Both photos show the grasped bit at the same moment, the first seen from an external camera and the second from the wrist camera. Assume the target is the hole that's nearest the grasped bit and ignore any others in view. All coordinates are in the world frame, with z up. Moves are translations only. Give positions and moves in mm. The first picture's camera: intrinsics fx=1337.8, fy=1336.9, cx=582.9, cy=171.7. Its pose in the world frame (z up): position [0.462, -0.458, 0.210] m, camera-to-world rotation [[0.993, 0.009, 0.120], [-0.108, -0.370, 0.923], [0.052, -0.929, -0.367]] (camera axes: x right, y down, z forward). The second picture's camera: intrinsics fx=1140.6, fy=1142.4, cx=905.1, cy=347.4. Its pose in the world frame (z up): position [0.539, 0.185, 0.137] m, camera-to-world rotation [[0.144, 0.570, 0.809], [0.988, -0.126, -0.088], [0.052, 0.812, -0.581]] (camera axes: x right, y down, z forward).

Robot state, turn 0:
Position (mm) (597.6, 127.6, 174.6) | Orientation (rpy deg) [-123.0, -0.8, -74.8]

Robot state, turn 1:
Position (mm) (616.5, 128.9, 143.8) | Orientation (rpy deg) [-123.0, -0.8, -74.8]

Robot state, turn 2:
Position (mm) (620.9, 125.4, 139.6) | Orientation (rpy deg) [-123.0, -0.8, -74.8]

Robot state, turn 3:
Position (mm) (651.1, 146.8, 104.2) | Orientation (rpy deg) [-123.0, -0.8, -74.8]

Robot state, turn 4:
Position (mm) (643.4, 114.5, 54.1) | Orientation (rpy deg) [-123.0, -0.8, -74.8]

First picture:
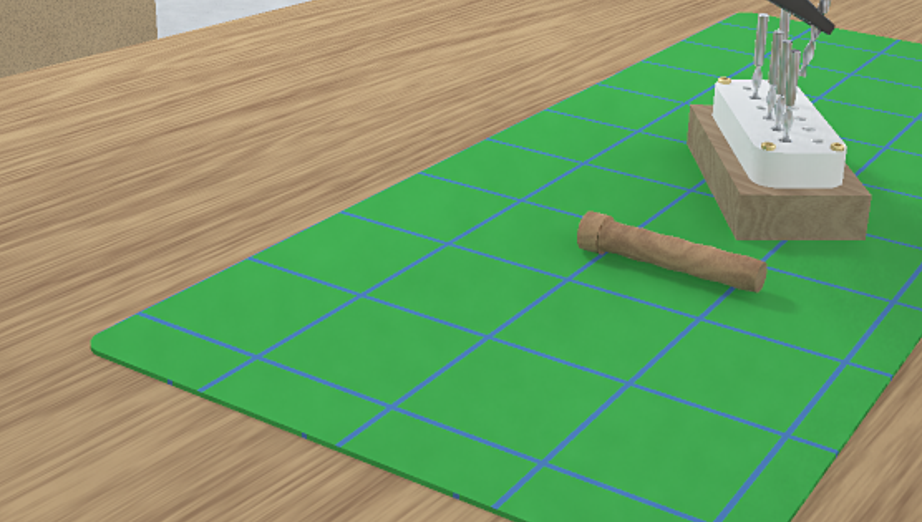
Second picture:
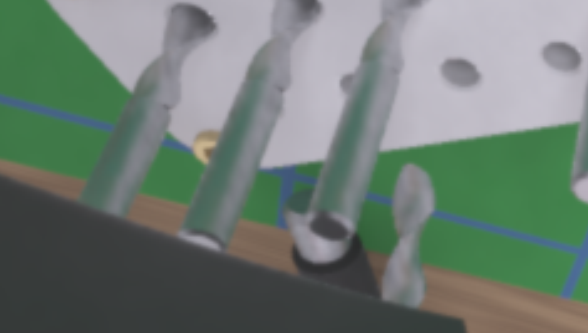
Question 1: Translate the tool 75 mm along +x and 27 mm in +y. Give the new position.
(718.4, 141.5, 54.1)

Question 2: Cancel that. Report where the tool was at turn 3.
(651.1, 146.8, 104.2)

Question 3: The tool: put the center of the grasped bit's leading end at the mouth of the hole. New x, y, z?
(645.6, 115.1, 33.0)
